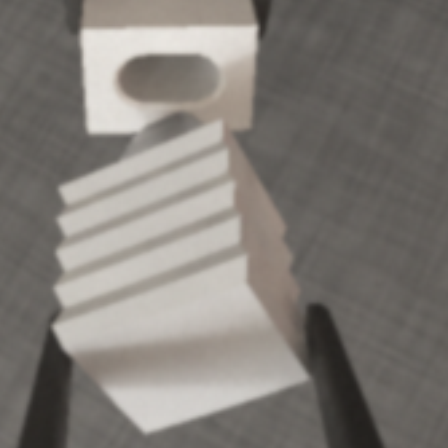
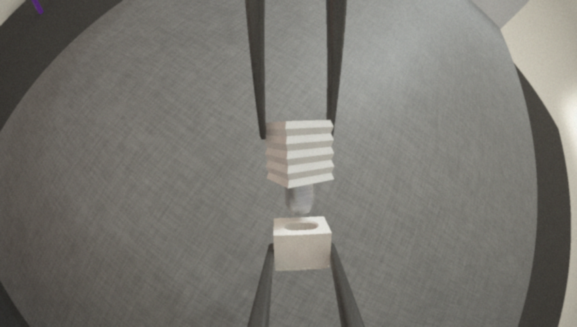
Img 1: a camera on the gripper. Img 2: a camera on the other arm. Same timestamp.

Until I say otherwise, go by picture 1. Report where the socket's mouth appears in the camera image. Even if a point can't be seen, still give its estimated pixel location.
(169, 81)
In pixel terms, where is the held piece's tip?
(167, 132)
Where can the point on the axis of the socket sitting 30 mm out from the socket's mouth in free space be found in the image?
(176, 191)
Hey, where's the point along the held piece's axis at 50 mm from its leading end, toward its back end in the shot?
(189, 347)
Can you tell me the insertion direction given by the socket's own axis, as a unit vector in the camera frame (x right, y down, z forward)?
[0.00, -0.55, 0.84]
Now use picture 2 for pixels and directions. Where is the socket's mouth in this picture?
(300, 225)
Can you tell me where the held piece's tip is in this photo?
(300, 212)
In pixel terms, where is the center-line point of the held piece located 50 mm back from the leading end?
(297, 127)
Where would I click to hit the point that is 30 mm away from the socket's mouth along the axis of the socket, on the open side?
(300, 174)
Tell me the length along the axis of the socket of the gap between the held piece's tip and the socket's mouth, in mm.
5.1 mm
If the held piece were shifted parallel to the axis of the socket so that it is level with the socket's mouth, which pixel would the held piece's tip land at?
(300, 219)
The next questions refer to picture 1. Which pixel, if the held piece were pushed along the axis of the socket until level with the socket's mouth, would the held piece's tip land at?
(167, 115)
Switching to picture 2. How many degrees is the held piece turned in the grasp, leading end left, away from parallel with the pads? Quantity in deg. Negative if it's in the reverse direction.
-2
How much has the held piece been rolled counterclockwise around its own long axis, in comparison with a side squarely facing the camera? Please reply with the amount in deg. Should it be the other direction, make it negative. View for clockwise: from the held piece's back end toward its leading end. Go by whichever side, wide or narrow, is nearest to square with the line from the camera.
31
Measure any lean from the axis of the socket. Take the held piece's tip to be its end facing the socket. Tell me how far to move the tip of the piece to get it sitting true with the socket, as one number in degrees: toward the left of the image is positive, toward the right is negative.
2°
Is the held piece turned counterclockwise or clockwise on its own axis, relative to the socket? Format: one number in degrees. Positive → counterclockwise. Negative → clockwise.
26
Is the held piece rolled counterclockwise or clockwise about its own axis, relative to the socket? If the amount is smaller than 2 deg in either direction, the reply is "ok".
Counterclockwise
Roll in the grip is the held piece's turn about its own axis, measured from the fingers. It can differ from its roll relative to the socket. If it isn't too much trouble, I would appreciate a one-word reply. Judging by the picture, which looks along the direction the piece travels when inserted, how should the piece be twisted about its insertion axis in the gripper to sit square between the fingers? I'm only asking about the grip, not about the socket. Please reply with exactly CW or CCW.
CW
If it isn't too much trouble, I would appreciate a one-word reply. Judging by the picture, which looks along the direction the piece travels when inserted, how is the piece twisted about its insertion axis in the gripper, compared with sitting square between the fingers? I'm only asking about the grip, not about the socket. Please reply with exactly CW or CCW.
CCW
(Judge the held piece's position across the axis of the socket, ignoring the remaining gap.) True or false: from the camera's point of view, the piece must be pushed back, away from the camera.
False
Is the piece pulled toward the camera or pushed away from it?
pushed
